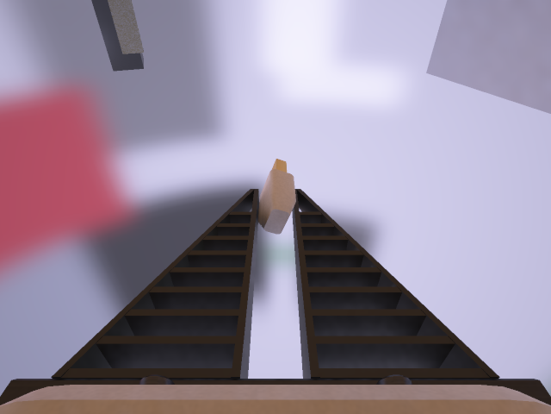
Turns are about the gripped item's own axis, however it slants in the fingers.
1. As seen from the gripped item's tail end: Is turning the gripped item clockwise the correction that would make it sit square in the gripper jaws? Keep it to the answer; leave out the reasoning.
No
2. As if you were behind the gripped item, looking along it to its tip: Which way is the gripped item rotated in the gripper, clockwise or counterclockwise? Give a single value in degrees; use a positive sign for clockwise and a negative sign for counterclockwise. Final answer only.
+20
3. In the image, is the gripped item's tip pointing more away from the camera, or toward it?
Away
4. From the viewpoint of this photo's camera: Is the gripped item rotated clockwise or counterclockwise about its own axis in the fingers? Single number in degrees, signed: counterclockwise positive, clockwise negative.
-20
